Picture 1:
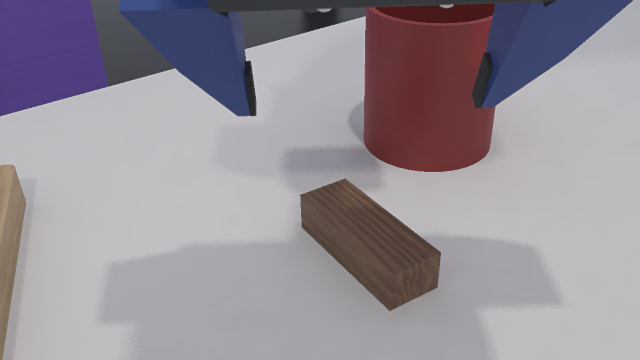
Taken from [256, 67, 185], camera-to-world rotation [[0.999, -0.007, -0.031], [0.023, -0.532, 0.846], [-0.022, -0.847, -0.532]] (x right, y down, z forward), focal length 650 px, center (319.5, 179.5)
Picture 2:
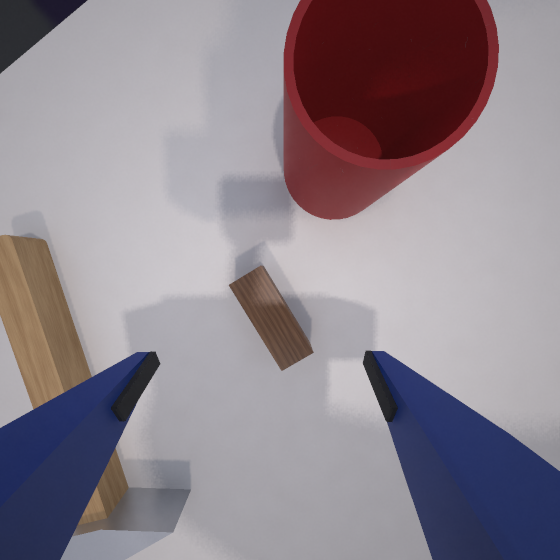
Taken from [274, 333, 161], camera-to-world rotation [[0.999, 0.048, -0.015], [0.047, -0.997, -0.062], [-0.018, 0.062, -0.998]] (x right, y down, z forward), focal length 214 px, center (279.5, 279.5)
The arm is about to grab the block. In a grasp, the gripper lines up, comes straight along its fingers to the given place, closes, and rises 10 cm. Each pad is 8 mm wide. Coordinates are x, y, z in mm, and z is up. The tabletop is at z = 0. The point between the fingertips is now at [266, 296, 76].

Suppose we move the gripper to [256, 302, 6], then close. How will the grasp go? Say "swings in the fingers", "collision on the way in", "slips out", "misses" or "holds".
holds

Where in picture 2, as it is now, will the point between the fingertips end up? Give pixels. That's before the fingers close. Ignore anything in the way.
[257, 307]

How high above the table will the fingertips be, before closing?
6 mm
